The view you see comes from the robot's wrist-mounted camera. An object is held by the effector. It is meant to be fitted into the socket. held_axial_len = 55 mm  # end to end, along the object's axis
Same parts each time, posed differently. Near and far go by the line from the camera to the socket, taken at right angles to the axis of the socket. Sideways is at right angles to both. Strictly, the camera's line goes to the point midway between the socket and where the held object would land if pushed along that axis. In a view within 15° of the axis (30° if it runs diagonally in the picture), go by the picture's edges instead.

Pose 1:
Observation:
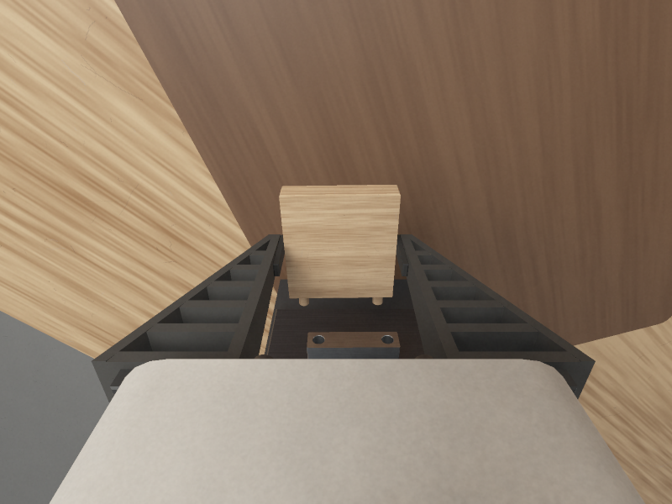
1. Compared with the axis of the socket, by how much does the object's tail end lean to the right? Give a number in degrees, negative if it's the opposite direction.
-1

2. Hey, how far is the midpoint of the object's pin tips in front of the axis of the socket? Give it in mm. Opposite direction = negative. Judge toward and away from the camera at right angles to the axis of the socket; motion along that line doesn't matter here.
0.3

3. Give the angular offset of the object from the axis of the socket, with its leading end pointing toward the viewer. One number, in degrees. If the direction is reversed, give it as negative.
-3

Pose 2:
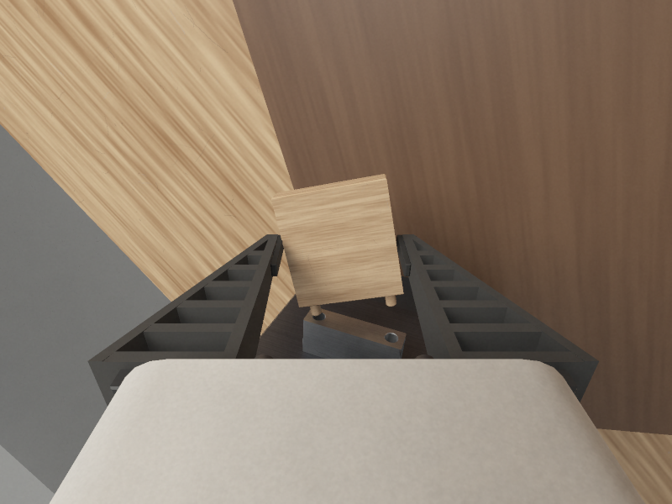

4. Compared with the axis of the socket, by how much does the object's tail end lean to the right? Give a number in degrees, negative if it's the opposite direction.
-15

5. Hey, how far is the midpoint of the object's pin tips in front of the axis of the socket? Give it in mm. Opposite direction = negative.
-4.8

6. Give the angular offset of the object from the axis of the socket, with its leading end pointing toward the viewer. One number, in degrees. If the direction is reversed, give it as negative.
7

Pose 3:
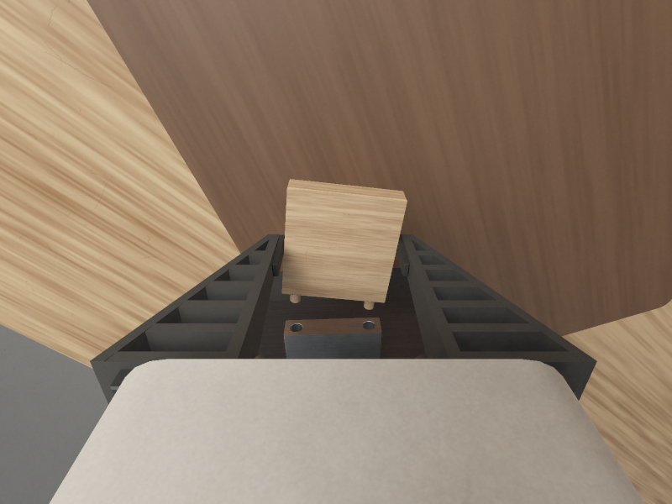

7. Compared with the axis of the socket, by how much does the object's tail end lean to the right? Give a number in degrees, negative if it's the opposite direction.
8

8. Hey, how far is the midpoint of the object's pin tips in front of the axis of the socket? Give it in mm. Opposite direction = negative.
-2.6

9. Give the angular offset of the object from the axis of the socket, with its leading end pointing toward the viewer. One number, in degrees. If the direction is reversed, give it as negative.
-2

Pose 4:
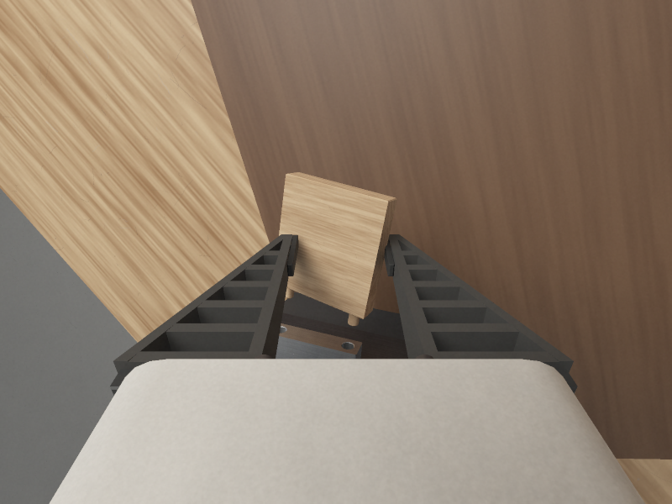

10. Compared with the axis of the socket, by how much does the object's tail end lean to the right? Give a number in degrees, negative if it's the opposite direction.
5

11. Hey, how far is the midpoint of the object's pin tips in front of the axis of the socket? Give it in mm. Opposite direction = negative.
3.2

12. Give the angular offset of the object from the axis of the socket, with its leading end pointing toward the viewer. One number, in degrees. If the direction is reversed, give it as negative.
-2

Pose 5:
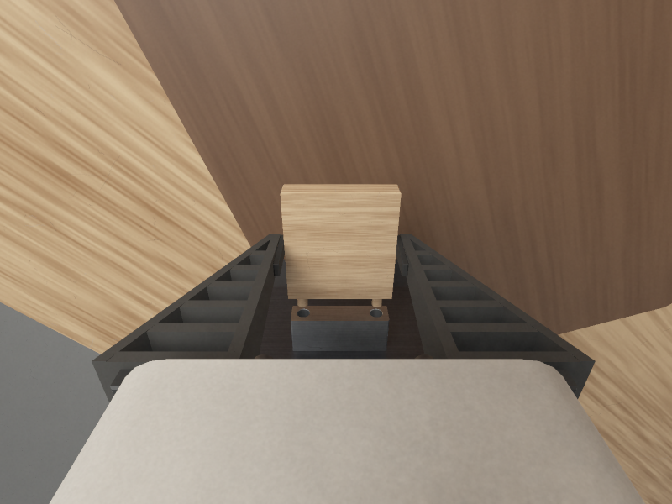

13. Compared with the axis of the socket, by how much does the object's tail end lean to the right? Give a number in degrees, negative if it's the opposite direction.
0

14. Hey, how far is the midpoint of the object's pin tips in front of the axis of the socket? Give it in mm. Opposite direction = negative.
0.0

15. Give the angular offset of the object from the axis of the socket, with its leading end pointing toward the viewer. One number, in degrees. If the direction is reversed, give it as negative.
0

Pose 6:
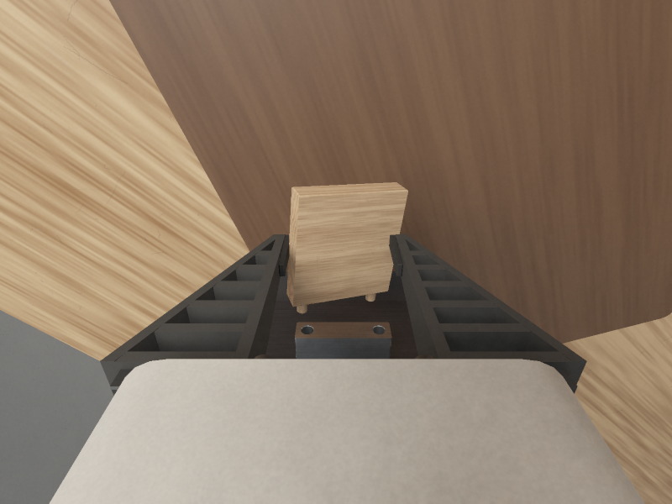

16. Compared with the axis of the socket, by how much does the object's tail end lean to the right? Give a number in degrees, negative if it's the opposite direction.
6

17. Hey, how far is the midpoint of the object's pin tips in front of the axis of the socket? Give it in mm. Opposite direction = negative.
-1.1

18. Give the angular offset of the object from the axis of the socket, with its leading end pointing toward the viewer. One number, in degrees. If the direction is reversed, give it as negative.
0

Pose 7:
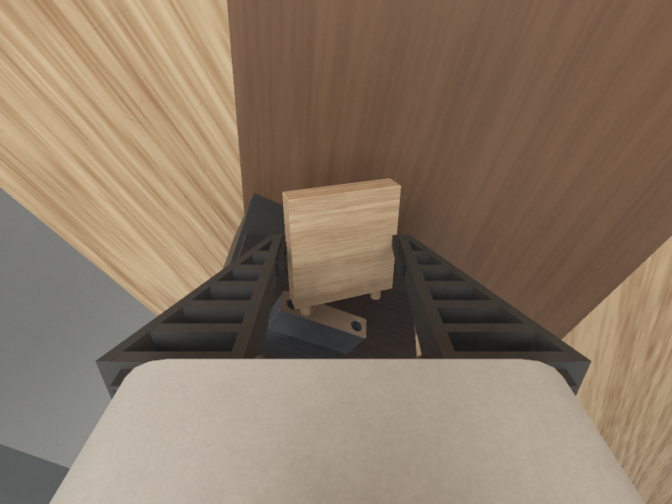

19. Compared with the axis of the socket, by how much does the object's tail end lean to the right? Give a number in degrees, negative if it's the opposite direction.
-33

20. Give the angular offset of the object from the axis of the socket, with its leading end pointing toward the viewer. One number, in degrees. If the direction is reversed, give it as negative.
2

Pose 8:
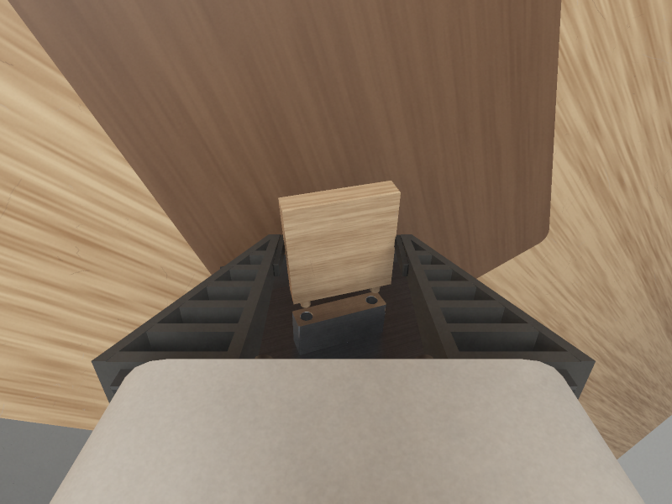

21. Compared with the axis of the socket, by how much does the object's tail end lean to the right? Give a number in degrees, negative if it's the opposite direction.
-2

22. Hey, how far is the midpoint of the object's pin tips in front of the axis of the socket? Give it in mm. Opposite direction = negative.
0.2

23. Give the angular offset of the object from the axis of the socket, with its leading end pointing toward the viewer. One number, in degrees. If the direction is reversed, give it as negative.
-7
